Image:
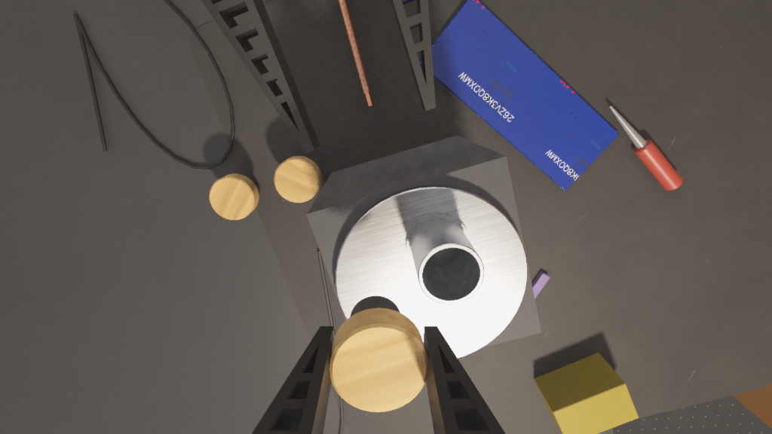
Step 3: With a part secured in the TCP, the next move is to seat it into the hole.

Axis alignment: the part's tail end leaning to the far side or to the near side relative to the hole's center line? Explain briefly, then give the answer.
If it were straight, the part would be seen about 31° from end-on
It's seen about 27° from end-on
Its tail end leans 31 - 27 = 4° to the near side, so its leading end points to the far side
=> near side
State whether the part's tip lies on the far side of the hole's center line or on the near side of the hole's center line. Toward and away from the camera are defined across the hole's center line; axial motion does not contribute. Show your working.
Leading end at (375, 319), hole at (451, 274)
Gap along the axis ≈ 3.8 mm
Pushed straight in, it lands at (375, 315)
Its miss has a component of 26.1 px to the far side
Scale that way ≈ 2.13 px/mm
Offset = 26.1 / 2.13 = 12.3 mm
=> far side
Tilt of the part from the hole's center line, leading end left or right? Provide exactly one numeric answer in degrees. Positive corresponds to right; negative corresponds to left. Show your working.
Leading end at (375, 319)
30 mm back along its center line: (378, 360)
If it were straight, that would be at (375, 366)
The difference has a component of 4.4 px right
At about 2.89 px/mm, that's 4.4 / 2.89 = 1.5 mm
Its tail end leans asin(1.5 / 30) = 3° that way, so its leading end points left
=> -3
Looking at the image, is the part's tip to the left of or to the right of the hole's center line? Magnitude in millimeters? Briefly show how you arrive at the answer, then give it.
Leading end at (375, 319), hole at (451, 274)
Gap along the axis ≈ 3.8 mm
Pushed straight in, it lands at (375, 315)
Its miss has a component of 81.9 px left
Scale that way ≈ 2.37 px/mm
Offset = 81.9 / 2.37 = 34.6 mm
=> left, 34.6 mm
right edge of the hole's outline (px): (480, 269)
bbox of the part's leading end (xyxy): [349, 295, 401, 343]
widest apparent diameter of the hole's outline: 59 px
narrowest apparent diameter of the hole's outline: 52 px
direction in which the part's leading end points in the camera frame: [-0.04, -0.21, 0.98]
